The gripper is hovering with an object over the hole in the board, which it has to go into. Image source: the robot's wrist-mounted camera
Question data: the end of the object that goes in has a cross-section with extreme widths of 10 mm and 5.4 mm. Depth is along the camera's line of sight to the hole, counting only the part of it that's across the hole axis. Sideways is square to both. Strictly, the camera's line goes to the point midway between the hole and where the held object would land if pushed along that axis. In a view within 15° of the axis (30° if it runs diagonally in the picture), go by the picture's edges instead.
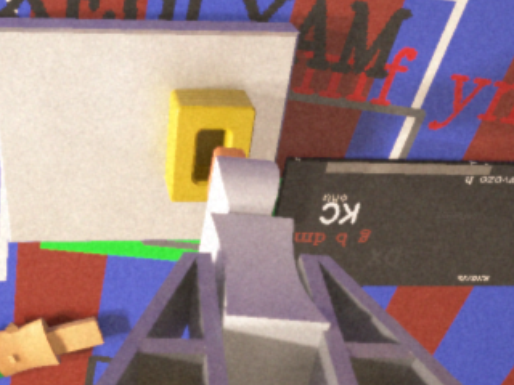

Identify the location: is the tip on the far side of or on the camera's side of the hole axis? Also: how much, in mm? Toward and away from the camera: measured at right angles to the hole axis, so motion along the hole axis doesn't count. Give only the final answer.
1 mm to the far side

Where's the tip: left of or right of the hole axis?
Right

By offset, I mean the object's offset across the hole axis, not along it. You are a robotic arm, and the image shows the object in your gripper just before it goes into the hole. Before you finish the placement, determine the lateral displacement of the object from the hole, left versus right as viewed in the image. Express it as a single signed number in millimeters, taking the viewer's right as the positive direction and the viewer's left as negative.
+1 mm

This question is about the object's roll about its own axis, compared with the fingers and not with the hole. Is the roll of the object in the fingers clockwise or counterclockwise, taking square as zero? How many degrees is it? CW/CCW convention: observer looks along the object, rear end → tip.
4° clockwise

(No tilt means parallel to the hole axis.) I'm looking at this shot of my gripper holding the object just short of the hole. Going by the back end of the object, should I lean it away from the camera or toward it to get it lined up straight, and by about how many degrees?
Away from the camera, 2°

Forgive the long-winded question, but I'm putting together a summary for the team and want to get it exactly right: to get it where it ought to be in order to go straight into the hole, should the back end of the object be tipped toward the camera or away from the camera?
Away

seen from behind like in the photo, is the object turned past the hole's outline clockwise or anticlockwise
clockwise

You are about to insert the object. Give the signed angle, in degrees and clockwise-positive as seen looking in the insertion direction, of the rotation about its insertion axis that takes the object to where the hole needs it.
-3°

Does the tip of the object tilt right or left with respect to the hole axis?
Right

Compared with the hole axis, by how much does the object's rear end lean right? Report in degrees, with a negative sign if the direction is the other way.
-4

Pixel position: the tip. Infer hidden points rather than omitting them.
(225, 172)

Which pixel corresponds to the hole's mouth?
(211, 157)

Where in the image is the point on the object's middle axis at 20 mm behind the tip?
(237, 231)

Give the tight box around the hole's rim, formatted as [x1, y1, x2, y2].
[193, 130, 230, 183]

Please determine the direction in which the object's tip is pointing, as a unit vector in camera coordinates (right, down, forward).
[0.00, -0.62, 0.78]

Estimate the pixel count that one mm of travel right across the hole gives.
5.5

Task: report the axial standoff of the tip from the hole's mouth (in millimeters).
6

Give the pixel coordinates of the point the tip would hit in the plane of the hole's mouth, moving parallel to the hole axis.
(219, 157)
